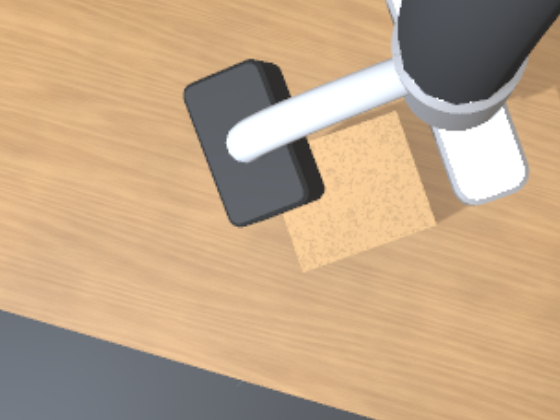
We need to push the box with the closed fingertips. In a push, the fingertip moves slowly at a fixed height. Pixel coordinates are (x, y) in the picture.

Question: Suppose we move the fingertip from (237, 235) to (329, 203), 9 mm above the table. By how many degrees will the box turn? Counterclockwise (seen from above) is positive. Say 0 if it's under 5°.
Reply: 0
